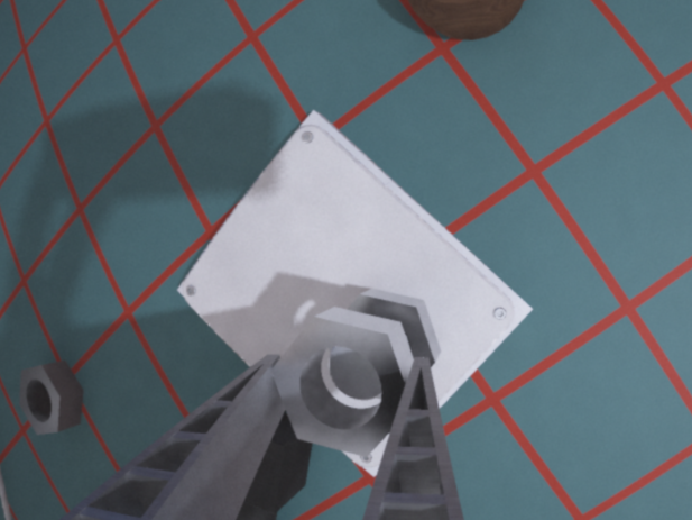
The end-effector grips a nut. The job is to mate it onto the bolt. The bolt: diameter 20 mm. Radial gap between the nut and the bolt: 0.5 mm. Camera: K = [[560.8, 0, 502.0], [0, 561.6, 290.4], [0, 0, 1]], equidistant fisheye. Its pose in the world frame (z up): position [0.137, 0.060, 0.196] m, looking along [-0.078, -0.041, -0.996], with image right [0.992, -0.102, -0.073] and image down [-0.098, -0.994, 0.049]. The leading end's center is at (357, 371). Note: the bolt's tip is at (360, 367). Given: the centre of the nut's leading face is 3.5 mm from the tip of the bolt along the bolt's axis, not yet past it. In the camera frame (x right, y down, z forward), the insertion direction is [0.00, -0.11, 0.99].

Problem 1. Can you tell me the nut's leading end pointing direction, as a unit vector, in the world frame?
[-0.06, 0.07, -1.00]
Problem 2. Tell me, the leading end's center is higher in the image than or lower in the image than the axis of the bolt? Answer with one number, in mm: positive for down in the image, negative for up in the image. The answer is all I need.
0.1
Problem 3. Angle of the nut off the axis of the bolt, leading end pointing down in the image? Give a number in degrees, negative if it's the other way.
0.0
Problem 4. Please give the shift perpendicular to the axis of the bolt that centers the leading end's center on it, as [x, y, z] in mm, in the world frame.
[-0.1, 0.1, 0.0]
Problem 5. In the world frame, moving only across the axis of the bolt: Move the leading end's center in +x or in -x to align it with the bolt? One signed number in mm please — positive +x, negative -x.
-0.1
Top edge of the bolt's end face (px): (358, 335)
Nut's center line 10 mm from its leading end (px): (347, 381)
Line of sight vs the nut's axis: 21.1 degrees
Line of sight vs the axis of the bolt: 20.5 degrees
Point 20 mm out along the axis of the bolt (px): (340, 387)
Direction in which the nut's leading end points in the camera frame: [0.01, -0.11, 0.99]
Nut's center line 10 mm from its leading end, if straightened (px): (347, 381)
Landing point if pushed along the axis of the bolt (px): (360, 368)
